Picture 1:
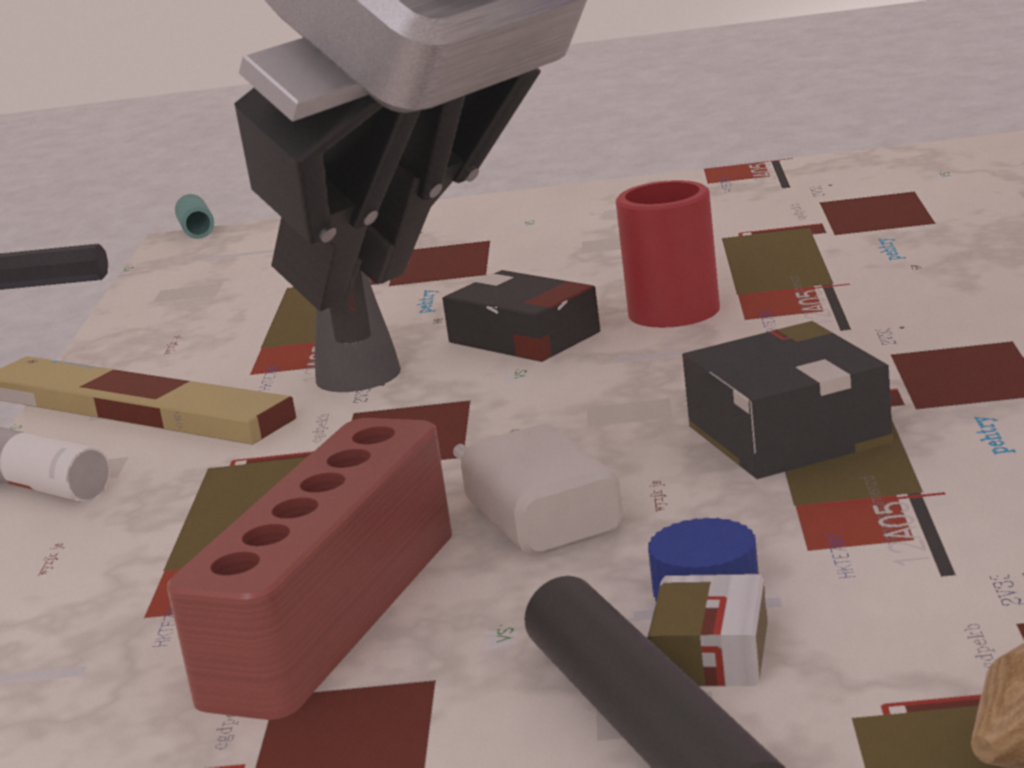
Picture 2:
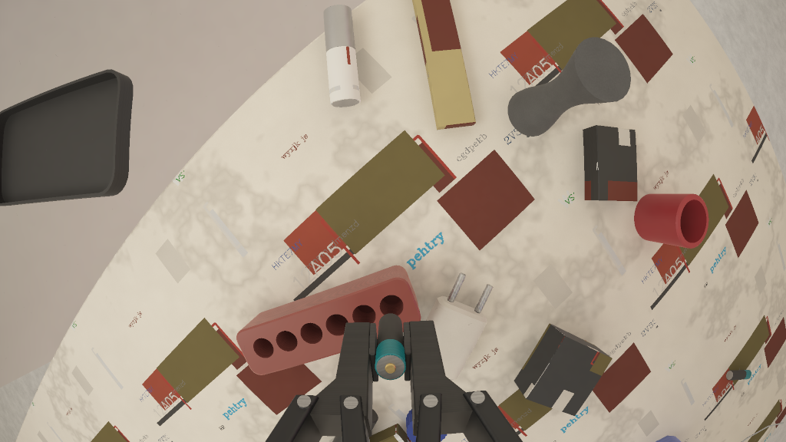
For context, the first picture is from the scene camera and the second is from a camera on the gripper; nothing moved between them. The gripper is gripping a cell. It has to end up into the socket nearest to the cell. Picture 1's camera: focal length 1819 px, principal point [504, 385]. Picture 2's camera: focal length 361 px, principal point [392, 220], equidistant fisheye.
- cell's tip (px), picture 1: [353, 337]
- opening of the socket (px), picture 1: [373, 435]
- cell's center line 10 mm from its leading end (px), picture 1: [347, 304]
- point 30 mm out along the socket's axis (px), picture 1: [357, 339]
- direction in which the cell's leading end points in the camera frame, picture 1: [0.13, 0.92, 0.36]
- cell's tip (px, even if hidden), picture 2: [390, 323]
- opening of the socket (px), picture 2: [391, 306]
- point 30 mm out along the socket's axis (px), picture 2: [391, 325]
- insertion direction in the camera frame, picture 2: [0.00, -0.06, 1.00]
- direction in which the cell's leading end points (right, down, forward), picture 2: [-0.01, -0.06, 1.00]
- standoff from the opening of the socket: 30.4 mm
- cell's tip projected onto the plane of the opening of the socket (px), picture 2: [390, 304]
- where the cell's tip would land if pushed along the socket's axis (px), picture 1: [369, 435]
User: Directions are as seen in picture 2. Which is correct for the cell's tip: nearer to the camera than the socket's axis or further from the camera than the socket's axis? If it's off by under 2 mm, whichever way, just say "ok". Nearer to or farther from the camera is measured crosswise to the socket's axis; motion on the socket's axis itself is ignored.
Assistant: ok
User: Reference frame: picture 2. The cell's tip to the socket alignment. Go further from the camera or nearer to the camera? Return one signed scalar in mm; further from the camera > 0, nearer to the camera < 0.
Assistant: 1.0
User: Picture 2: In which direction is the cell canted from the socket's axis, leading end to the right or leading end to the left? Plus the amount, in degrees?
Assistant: 0 deg
